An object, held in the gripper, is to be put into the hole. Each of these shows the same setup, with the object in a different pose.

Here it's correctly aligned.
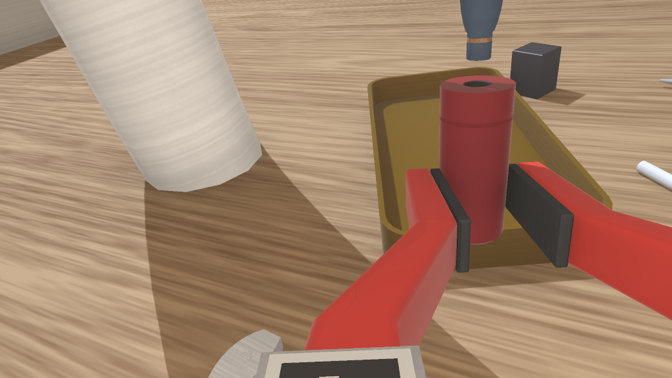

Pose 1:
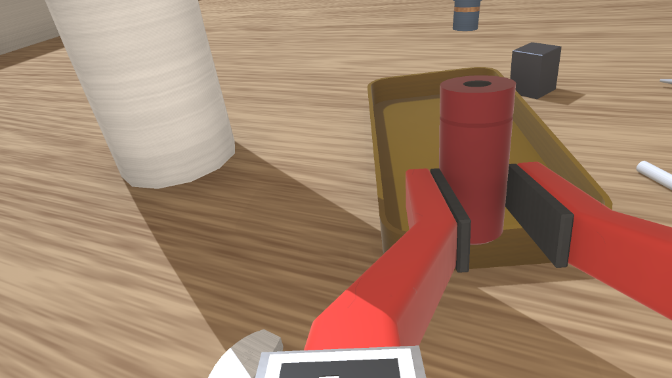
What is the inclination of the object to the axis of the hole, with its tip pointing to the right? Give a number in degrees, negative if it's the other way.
-3
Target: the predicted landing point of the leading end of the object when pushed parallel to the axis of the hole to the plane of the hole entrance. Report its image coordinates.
[462, 84]
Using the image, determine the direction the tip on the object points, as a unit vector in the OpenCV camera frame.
[0.03, 0.90, 0.44]

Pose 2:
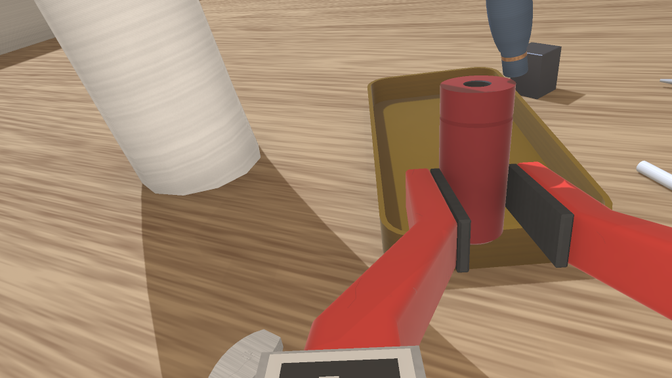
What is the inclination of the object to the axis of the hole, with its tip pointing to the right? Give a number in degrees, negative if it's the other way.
9
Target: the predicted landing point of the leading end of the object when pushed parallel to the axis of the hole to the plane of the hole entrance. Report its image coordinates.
[514, 80]
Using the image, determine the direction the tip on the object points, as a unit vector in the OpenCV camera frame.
[0.30, 0.80, 0.53]

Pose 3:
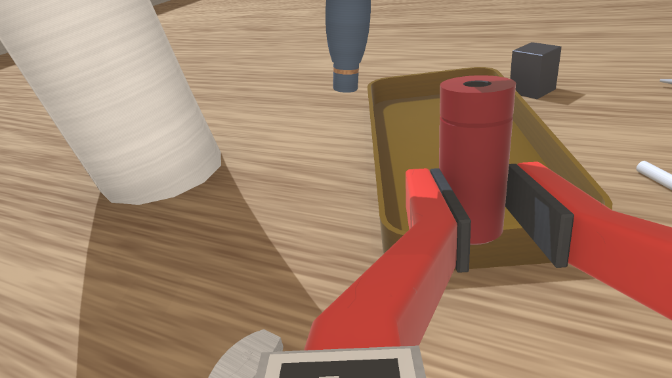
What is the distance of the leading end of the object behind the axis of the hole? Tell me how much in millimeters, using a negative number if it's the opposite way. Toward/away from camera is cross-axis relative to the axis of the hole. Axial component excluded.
-11.3
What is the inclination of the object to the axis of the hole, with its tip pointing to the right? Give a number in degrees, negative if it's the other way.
-7
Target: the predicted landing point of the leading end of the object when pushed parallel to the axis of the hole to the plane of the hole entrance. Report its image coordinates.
[346, 102]
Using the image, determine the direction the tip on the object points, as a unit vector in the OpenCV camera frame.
[-0.02, 0.88, 0.47]
